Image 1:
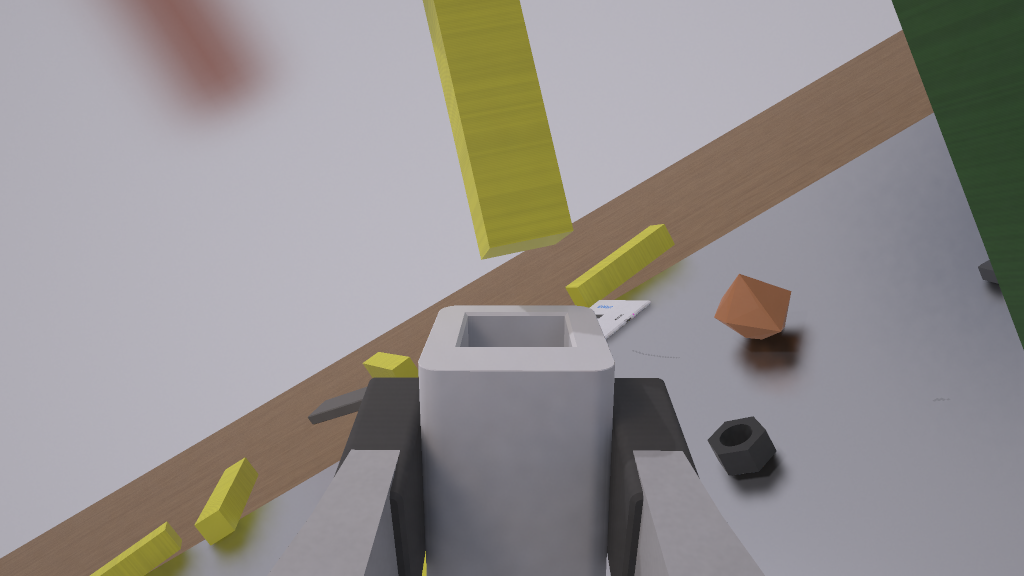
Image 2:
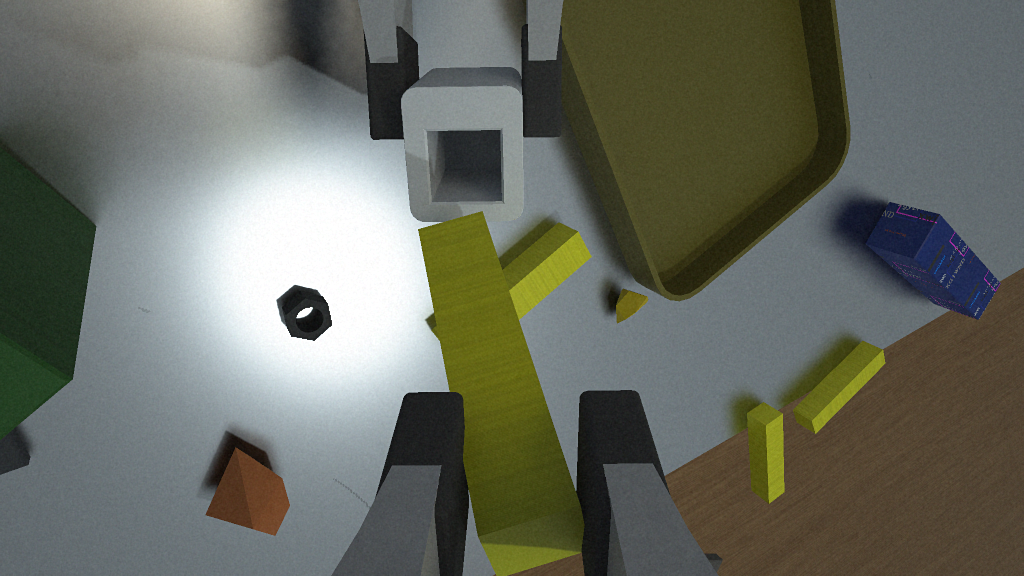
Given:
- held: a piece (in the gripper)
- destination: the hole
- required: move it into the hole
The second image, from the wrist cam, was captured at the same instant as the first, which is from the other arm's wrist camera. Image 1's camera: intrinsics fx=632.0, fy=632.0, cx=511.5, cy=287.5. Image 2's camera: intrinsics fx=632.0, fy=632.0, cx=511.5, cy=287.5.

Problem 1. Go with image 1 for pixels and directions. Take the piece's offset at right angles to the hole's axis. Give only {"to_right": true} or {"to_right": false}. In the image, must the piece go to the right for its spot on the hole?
{"to_right": false}

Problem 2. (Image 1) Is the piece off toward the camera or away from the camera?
away from the camera

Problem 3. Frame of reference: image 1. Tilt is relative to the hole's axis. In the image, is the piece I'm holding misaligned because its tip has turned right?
Yes

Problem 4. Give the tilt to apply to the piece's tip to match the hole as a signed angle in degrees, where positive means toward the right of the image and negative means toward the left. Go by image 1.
-13.0°

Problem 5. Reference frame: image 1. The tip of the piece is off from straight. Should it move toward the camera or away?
away

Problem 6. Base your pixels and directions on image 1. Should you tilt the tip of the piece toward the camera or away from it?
away
